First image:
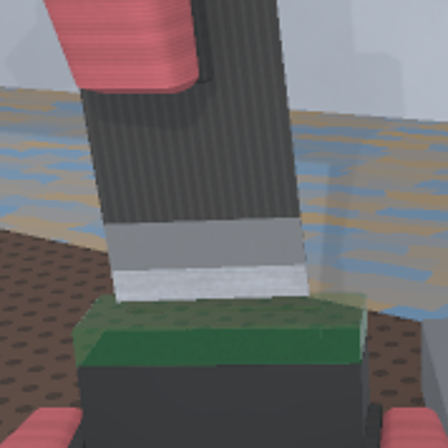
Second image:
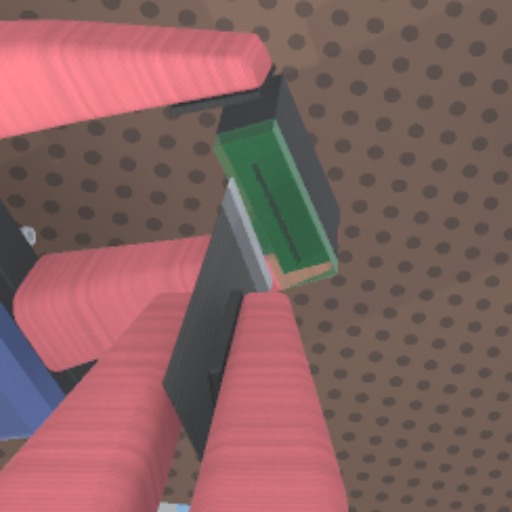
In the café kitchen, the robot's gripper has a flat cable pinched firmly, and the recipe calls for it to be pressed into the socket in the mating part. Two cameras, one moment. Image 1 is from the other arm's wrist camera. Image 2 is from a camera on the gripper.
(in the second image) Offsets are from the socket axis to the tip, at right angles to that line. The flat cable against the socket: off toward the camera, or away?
away

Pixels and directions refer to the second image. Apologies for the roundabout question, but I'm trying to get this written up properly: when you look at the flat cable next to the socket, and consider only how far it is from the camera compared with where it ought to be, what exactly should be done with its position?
Move it closer to the camera

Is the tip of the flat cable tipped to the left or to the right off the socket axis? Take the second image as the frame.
right

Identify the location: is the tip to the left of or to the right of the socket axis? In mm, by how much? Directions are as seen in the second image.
4.1 mm left

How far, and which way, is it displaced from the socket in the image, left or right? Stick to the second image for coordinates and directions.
4.1 mm left

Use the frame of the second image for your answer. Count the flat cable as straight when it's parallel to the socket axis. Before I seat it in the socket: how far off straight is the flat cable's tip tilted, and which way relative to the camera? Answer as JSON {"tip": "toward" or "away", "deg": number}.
{"tip": "away", "deg": 2}

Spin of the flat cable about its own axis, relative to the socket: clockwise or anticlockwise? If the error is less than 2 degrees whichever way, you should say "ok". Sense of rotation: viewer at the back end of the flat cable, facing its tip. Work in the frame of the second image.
clockwise

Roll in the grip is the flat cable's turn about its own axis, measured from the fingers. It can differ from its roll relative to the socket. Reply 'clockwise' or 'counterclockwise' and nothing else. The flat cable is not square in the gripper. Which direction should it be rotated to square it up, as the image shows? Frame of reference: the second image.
clockwise

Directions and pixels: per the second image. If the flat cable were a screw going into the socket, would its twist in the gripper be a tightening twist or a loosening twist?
It would be a loosening twist of 13 degrees.
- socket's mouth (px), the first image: [224, 309]
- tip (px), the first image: [212, 298]
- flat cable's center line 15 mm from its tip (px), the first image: [195, 180]
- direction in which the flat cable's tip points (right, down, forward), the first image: [0.05, 0.94, 0.35]
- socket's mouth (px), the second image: [277, 215]
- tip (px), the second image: [252, 230]
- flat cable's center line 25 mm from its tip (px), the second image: [229, 314]
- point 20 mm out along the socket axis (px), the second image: [268, 281]
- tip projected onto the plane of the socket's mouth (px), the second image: [254, 220]
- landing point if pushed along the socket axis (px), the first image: [214, 323]

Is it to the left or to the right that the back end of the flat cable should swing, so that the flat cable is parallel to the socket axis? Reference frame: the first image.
right

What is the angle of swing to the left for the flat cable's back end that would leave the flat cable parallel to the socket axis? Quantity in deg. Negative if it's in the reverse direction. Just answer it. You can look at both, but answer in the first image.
-3
